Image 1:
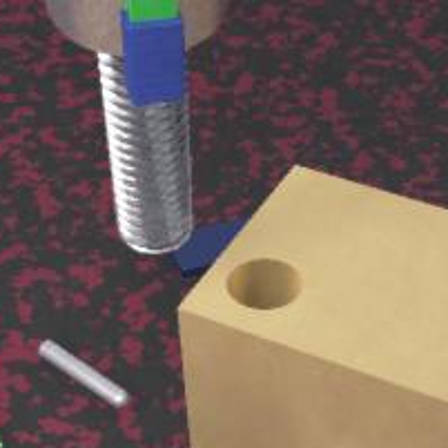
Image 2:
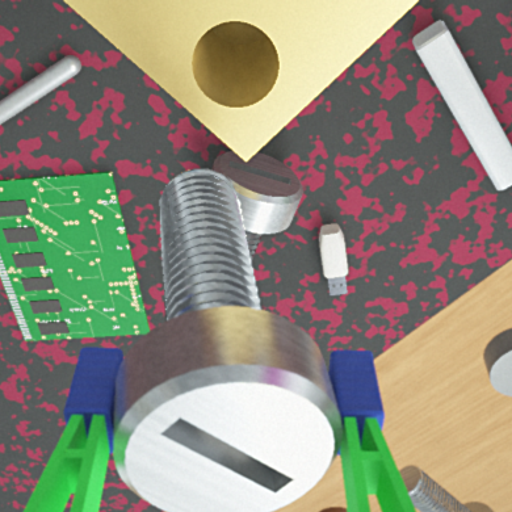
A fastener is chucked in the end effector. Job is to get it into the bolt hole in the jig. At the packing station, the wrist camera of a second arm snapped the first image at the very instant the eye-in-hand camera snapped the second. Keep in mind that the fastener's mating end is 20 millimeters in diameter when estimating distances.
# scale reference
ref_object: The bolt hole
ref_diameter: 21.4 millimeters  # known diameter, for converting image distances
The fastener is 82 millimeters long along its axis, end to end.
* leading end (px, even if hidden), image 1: [155, 228]
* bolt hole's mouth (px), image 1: [264, 283]
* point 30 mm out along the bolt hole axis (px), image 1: [263, 191]
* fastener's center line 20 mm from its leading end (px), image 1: [150, 169]
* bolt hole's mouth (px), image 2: [235, 66]
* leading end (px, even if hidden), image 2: [199, 202]
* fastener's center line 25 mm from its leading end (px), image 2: [206, 259]
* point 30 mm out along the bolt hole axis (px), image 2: [230, 118]
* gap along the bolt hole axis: 18 mm
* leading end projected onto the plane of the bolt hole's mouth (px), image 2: [204, 167]
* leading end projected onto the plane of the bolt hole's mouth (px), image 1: [161, 283]
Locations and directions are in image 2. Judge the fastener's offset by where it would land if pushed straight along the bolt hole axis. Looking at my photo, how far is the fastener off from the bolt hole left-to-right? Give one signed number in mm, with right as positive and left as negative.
-5 mm
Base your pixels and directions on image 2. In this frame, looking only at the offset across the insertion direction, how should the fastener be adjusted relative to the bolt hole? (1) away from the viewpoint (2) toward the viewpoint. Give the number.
2
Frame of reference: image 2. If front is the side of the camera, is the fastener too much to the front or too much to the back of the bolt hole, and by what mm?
Too much to the back, 28 mm.
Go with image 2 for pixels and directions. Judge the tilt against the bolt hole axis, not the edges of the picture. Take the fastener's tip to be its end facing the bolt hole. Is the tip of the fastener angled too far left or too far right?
Too far left
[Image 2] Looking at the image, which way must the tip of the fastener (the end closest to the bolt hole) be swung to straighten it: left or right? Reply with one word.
right
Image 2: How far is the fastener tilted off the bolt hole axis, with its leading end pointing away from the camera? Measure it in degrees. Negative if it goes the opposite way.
1
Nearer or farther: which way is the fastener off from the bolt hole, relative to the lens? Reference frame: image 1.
Farther
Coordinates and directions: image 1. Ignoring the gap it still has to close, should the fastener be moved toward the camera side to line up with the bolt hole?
Yes
